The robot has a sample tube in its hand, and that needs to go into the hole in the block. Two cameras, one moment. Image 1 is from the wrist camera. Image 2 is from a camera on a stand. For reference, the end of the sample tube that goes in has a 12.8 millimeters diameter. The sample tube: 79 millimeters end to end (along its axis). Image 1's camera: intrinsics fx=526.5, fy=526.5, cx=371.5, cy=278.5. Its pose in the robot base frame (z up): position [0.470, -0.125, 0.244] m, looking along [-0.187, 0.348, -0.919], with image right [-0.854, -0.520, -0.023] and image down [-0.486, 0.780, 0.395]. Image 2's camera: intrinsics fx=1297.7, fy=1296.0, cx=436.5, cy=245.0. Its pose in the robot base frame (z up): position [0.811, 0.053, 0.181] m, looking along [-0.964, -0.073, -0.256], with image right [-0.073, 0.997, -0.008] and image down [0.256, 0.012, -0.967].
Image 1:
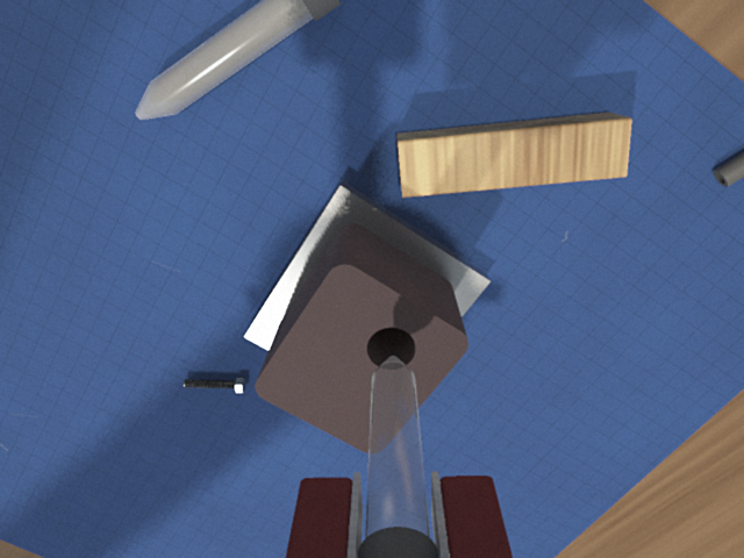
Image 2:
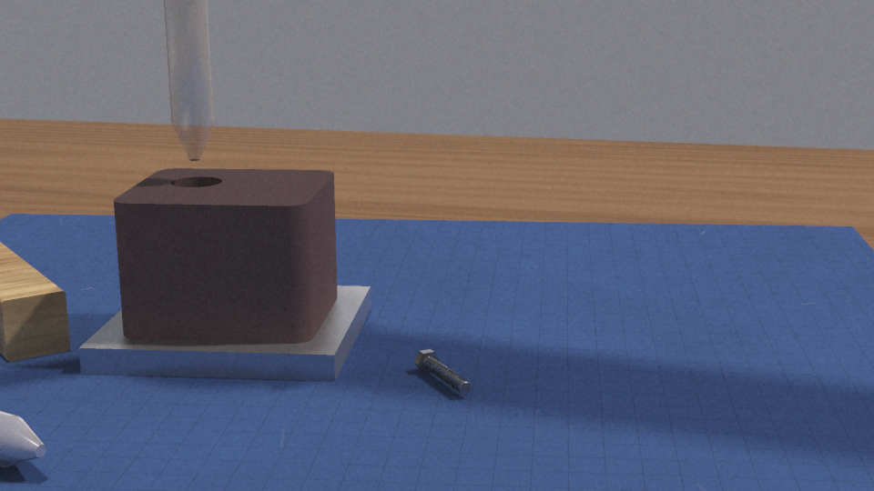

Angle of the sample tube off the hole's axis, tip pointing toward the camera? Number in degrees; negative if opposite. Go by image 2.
0
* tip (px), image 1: (393, 360)
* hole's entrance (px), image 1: (391, 348)
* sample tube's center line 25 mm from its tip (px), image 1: (394, 410)
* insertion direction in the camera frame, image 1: [0.02, -0.39, 0.92]
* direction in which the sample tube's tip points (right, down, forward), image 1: [0.02, -0.39, 0.92]
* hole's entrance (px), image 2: (196, 181)
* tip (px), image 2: (194, 159)
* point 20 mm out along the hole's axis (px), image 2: (193, 118)
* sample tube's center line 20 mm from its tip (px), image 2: (190, 95)
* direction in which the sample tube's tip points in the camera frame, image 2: [0.01, 0.97, 0.26]
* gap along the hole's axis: 6.9 mm
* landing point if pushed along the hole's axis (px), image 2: (196, 181)
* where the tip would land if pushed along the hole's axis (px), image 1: (392, 348)
